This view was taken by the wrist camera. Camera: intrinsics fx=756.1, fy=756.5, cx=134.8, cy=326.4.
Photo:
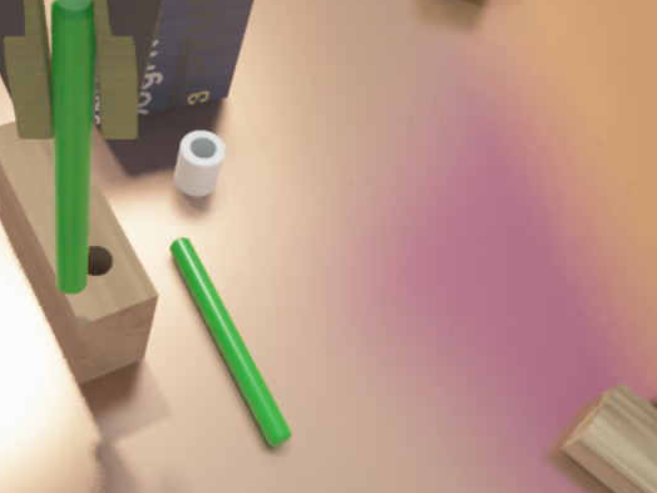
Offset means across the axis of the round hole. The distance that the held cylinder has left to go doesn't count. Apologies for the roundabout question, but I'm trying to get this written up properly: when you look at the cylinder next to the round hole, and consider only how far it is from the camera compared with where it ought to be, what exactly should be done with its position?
Move it farther from the camera
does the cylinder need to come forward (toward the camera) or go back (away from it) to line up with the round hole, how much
back, 13.1 mm
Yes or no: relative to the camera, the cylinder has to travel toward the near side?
No
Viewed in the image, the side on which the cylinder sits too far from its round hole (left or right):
Left
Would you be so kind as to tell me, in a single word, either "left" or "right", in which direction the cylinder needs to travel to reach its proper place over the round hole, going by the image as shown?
right
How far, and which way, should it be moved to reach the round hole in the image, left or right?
5.2 mm right
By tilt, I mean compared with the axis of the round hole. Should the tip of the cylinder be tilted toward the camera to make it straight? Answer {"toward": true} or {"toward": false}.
{"toward": false}
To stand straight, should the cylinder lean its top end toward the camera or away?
toward
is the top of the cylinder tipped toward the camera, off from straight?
no
